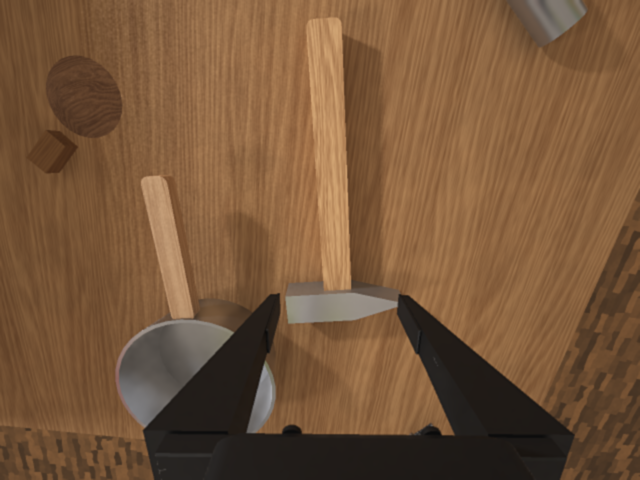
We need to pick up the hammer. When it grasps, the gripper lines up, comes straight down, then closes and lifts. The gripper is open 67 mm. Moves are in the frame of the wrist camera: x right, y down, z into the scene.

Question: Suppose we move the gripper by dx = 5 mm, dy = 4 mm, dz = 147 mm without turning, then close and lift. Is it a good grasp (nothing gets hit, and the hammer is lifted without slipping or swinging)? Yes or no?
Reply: Yes

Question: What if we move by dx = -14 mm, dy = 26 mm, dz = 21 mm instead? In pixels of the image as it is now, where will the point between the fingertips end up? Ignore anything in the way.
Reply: (315, 335)

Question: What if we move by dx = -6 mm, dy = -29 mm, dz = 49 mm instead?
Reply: (326, 249)
